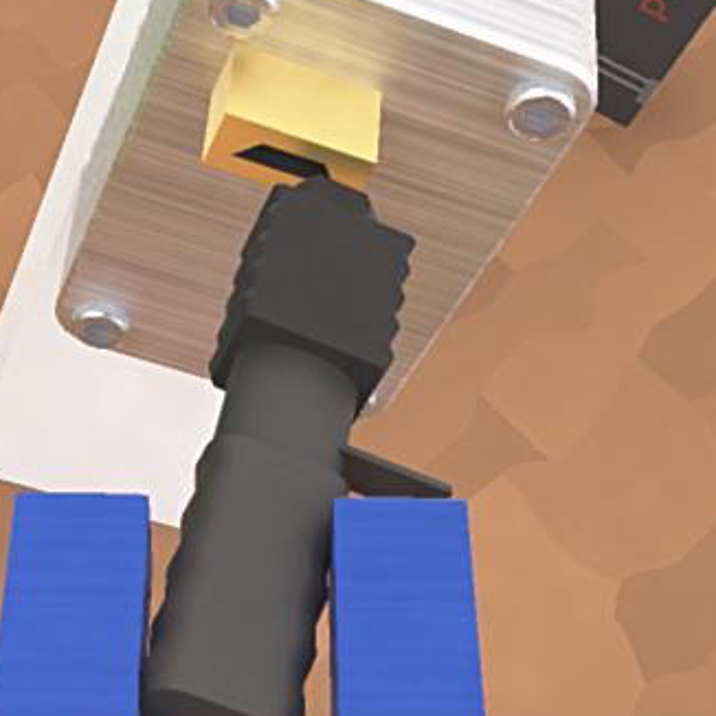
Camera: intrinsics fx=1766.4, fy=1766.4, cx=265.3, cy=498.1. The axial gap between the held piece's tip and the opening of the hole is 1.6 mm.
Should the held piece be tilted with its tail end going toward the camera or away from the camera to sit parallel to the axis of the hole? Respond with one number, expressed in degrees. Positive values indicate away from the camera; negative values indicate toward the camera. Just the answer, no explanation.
5
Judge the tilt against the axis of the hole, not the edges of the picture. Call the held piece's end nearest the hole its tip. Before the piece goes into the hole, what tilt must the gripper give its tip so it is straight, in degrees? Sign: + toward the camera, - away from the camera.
+5°
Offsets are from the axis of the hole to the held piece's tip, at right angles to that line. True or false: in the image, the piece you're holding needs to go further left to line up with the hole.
True
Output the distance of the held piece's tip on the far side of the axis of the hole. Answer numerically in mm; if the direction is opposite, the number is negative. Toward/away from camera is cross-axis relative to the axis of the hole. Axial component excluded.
1.3
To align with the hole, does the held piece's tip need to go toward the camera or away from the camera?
Toward
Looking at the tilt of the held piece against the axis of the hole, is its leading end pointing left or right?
Right
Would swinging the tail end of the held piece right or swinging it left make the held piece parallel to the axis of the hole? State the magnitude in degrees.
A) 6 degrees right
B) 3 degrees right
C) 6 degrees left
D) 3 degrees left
A
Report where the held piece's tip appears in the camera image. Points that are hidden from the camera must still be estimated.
(341, 189)
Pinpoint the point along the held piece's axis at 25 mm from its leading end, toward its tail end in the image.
(298, 369)
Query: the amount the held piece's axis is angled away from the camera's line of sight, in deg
39
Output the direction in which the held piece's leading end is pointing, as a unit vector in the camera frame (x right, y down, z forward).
[0.18, -0.74, 0.65]
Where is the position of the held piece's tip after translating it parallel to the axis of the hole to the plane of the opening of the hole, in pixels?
(342, 177)
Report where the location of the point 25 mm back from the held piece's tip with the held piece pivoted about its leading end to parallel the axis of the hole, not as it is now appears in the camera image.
(325, 391)
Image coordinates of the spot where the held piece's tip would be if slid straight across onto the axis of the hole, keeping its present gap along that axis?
(287, 174)
